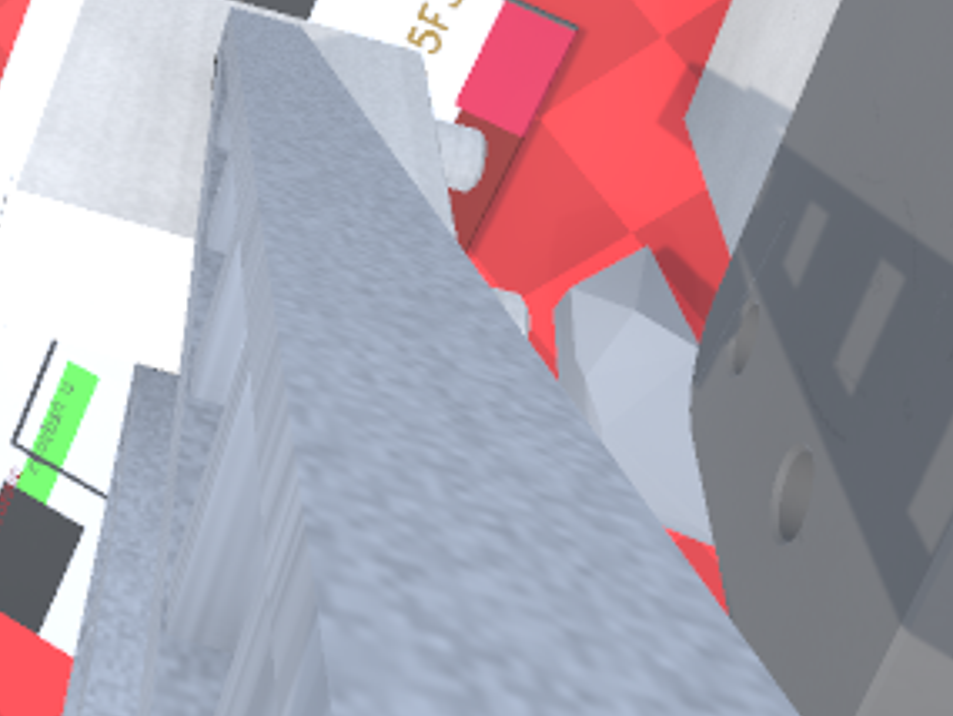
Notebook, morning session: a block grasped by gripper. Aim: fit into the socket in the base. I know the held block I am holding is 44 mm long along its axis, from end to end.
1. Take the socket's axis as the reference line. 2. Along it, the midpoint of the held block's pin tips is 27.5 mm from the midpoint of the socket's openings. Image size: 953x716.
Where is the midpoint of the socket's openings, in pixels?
(764, 406)
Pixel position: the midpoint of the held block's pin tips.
(495, 239)
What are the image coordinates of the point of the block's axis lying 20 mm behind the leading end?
(291, 182)
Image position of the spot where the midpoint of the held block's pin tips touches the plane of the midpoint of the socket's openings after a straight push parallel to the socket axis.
(798, 357)
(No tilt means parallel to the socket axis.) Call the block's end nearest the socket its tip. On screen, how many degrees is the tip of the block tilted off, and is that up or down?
5.9°, up
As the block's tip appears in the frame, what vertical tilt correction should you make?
Tip tilted down
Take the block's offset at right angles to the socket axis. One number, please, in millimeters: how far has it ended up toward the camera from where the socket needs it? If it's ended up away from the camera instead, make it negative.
+5.3 mm
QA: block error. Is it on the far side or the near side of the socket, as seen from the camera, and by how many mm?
Near side, 5.3 mm
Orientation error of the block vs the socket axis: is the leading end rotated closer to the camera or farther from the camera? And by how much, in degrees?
11.9° farther
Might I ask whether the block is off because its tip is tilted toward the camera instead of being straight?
No
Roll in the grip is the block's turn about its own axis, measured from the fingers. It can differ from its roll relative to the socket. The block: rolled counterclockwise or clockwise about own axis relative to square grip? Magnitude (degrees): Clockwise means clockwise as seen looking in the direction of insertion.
8.6° clockwise
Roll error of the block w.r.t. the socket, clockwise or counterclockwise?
clockwise
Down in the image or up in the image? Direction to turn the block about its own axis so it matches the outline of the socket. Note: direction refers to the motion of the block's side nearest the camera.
up
